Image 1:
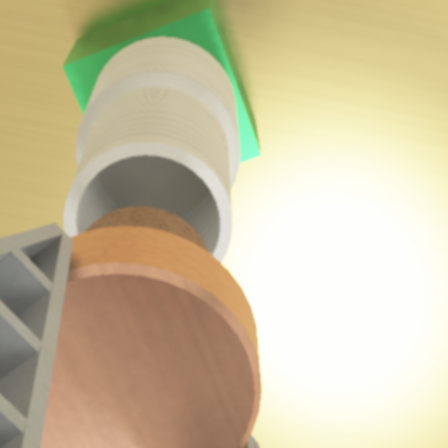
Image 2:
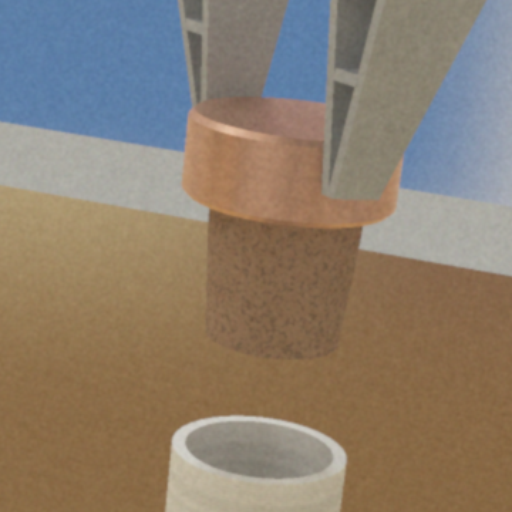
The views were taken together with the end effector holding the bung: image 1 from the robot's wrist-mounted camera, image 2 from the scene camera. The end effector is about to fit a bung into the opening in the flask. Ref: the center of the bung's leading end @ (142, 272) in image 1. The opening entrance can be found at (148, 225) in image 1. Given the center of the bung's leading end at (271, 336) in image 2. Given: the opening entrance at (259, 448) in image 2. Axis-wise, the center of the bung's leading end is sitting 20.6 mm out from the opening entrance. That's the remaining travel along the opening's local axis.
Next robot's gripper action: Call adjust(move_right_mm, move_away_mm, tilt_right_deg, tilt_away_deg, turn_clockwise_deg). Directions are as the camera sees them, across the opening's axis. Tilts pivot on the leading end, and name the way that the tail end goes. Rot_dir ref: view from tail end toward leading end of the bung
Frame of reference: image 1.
adjust(-0.1, -0.1, 0, 0, 0)
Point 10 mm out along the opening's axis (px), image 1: (145, 247)
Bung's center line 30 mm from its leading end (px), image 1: (128, 363)
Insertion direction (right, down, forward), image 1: [0.02, -0.50, 0.87]
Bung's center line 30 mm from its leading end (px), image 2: (291, 166)
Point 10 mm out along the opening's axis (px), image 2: (265, 395)
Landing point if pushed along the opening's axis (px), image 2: (259, 448)
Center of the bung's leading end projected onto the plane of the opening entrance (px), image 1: (148, 225)
